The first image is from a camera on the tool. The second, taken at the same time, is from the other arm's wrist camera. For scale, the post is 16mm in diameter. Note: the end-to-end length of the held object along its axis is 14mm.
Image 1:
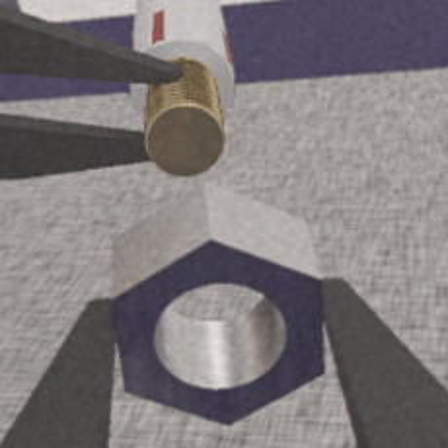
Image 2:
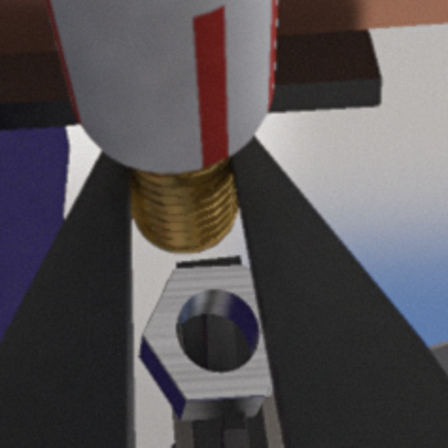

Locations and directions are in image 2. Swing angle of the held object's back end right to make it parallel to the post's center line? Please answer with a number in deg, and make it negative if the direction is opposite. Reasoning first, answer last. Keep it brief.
Leading end at [217, 329]
10 mm back along its center line: [212, 346]
If it were straight, that would be at [218, 347]
The difference has a component of 6.6 px left
At about 4.98 px/mm, that's 6.6 / 4.98 = 1.3 mm
Its back end leans asin(1.3 / 10) = 7° that way, so its leading end points right
=> 7

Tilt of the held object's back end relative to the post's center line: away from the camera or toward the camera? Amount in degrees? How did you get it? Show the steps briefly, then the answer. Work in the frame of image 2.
Leading end at [217, 329]
10 mm back along its center line: [212, 346]
If it were straight, that would be at [218, 347]
The difference has a component of 0.4 px away from the camera
At about 5.01 px/mm, that's 0.4 / 5.01 = 0.1 mm
Its back end leans asin(0.1 / 10) = 1° that way, so its leading end points toward the camera
=> away, 1°

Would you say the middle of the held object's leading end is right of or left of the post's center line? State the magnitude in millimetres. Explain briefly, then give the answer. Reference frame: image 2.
Leading end at [217, 329], post at [184, 205]
Gap along the axis ≈ 61.9 mm
Pushed straight on, it lands at [209, 183]
Its miss has a component of 26.5 px right
Scale that way ≈ 6.95 px/mm
Offset = 26.5 / 6.95 = 3.8 mm
=> right, 3.8 mm

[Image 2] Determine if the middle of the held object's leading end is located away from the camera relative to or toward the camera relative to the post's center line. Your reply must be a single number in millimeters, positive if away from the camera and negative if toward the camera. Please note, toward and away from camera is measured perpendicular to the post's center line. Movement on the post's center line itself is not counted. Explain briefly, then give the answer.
Image 2: leading end at [217, 329], post at [184, 205]
Image 1: leading end at [212, 273], post at [185, 141]
Let g be the gap along the axis, d the offset away from image 2's camera, and s the offset to the right in image 2
s ≈ 3.8 mm
In image 2 it looks 24.2 mm out along the axis: 0.43 g - 0.9 d + 0.03 s = 24.2
In image 1 it looks 2.8 mm across the axis (right is positive): 1.0 d - 0.08 s = 2.8
Solving: g = 62.5 mm, d = 3.1 mm
=> 3.1
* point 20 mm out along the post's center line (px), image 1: [187, 181]
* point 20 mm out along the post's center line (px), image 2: [190, 260]
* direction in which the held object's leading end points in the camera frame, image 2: [0.05, -0.60, -0.80]
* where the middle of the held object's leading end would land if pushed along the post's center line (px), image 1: [198, 120]
